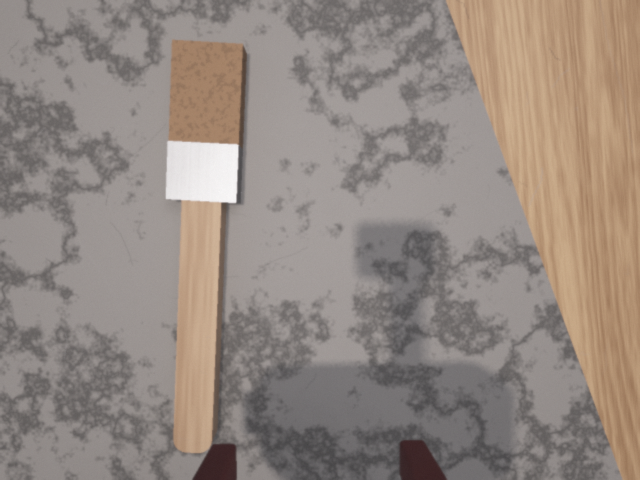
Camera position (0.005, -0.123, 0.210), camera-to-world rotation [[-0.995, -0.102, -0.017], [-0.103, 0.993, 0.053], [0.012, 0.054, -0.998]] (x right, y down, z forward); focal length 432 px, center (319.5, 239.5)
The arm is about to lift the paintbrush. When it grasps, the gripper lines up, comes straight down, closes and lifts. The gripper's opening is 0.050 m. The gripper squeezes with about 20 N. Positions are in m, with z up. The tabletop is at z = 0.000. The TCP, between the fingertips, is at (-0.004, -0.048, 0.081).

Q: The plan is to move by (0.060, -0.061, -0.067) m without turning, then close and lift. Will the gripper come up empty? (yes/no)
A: yes

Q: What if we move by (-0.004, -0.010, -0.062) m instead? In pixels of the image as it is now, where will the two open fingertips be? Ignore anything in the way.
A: (272, 363) and (383, 361)
